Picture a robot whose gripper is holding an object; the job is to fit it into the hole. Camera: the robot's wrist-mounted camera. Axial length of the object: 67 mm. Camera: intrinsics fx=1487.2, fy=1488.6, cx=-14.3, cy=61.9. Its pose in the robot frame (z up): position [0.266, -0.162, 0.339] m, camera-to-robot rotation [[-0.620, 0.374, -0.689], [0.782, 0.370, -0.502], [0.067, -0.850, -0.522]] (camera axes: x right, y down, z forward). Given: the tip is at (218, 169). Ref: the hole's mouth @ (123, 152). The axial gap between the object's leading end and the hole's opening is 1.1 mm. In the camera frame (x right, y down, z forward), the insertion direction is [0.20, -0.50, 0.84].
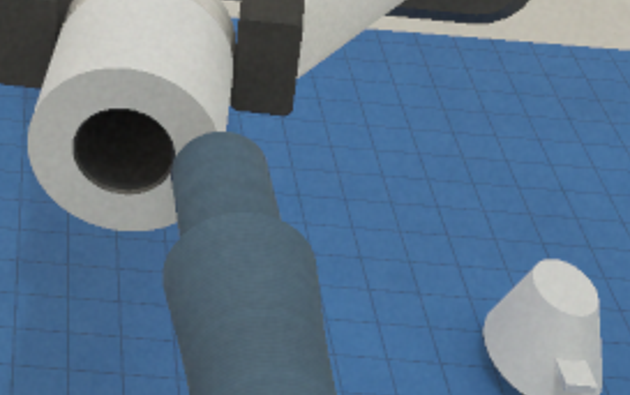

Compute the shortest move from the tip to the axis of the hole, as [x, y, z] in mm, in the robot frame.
[5.2, -10.3, -0.6]

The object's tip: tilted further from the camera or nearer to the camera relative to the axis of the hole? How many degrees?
2° further

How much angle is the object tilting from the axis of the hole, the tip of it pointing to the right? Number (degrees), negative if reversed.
-10

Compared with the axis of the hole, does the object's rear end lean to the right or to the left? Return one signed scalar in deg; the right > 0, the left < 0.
10

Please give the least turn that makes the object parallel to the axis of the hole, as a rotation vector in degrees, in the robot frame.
[-1, 1, -10]

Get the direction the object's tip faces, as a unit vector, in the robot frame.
[-0.80, -0.60, -0.03]

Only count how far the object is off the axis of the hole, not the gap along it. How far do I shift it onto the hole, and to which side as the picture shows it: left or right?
11.5 mm to the left

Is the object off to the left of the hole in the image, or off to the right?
It's off to the right.

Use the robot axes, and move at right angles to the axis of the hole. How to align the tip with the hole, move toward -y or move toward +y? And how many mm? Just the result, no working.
10.3 mm -y

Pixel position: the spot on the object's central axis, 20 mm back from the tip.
(239, 274)

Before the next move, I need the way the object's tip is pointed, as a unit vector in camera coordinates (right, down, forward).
[0.03, -0.50, 0.87]

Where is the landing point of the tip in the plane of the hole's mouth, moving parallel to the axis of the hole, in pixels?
(219, 164)
